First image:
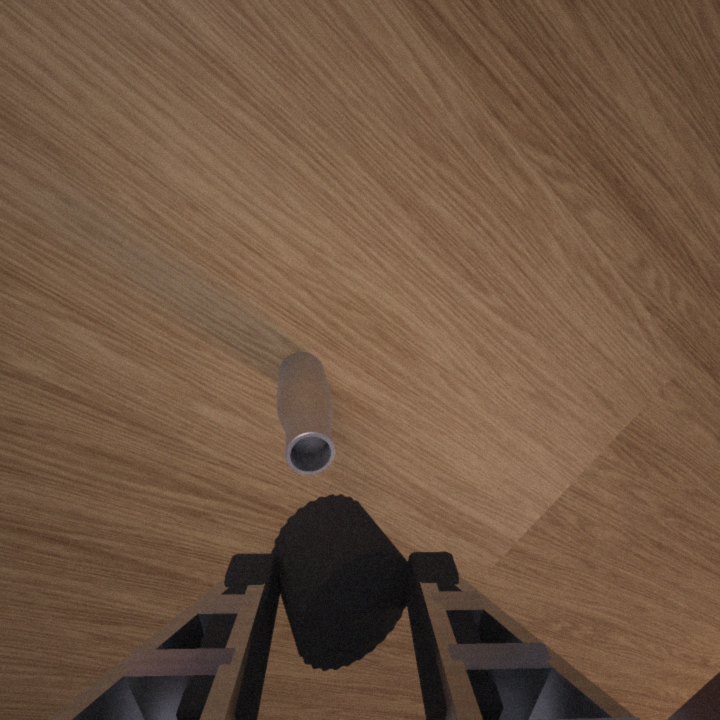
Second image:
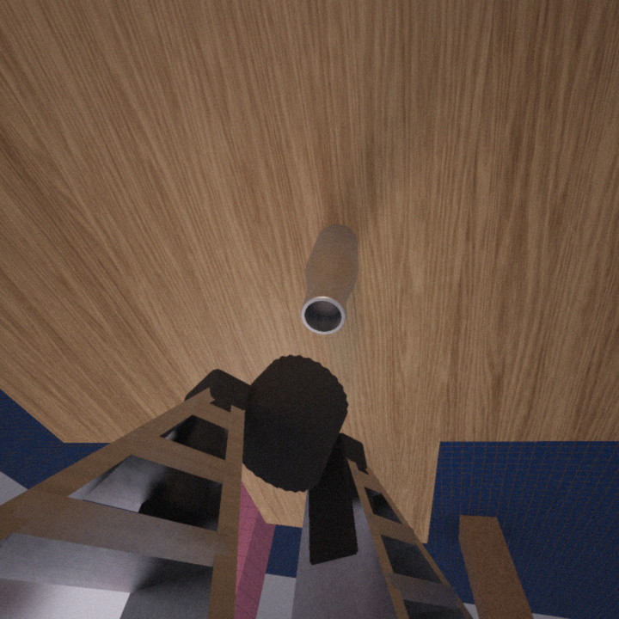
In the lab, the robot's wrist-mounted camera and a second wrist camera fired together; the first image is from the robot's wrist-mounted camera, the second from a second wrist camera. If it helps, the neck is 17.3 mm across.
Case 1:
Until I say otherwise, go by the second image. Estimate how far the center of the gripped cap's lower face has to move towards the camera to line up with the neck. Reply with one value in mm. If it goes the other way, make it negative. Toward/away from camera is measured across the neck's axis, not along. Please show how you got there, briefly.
The second image: leading end at [304, 393], neck at [322, 316]
The first image: leading end at [322, 541], neck at [310, 454]
Let g be the gap along the axis, d the offset away from the second image's camera, and s the offset to the right in the second image
s ≈ -0.9 mm
In the second image it looks 21.2 mm out along the axis: 0.56 g + 0.83 d + 0.01 s = 21.2
In the first image it looks 20.1 mm out along the axis: 0.57 g - 0.7 d + 0.43 s = 20.1
Solving: g = 36.8 mm, d = 0.7 mm
Final answer: 0.7

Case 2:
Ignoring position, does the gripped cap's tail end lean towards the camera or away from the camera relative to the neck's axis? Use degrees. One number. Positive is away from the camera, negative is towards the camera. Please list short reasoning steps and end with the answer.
Leading end at [304, 393]
10 mm back along its center line: [286, 420]
If it were straight, that would be at [297, 427]
The difference has a component of 2.1 px towards the camera
At about 2.52 px/mm, that's 2.1 / 2.52 = 0.8 mm
Its tail end leans asin(0.8 / 10) = 5° that way, so its leading end points away from the camera
Final answer: -5
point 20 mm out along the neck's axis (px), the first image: [315, 495]
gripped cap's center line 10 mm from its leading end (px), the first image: [340, 574]
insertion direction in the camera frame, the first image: [-0.19, -0.31, 0.93]
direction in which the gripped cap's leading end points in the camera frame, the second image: [0.43, -0.39, 0.82]
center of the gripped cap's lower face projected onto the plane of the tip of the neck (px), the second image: [320, 317]
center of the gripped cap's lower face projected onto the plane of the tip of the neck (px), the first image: [311, 451]

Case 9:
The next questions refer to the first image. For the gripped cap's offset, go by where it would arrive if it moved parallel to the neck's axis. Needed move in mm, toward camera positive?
-1.0 mm
